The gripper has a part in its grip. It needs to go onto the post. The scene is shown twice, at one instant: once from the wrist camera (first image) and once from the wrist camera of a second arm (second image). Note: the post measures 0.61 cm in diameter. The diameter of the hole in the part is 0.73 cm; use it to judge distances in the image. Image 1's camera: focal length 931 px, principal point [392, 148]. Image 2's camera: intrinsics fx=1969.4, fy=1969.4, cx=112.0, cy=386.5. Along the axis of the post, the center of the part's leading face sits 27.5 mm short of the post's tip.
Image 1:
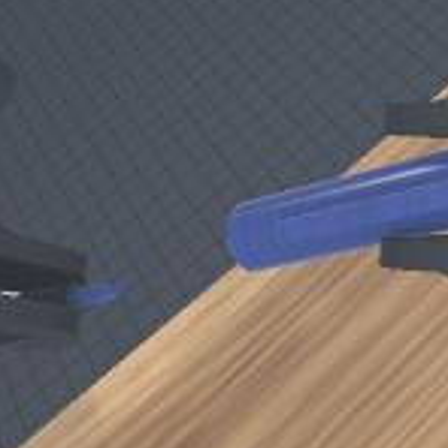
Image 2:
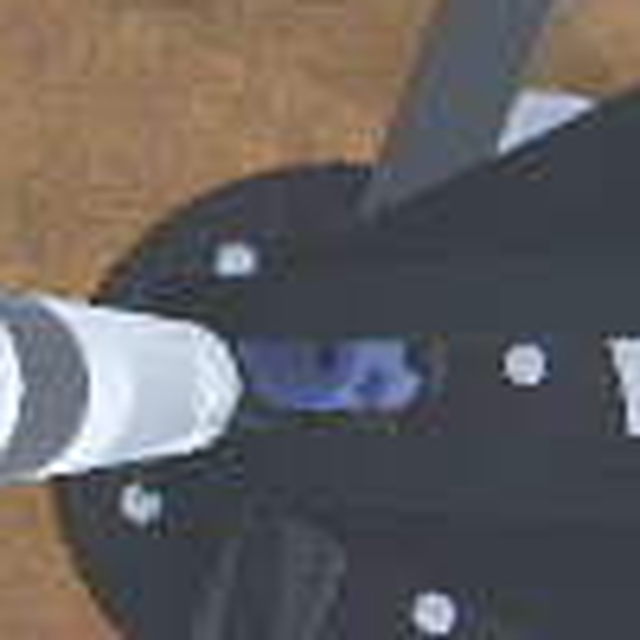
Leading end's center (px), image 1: [248, 237]
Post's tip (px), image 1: [118, 289]
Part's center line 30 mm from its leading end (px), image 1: [421, 196]
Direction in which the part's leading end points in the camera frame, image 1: [-0.86, 0.23, 0.45]
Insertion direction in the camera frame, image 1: [-0.86, 0.23, 0.45]
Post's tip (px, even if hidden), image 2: [234, 387]
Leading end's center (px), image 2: [297, 349]
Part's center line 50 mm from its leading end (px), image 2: [354, 357]
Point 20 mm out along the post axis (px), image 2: [273, 387]
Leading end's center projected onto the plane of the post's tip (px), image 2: [249, 342]
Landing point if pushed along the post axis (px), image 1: [115, 269]
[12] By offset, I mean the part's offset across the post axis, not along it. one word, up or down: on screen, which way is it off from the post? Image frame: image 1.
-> up
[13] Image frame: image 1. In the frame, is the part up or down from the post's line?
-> It's up from the line in the frame.
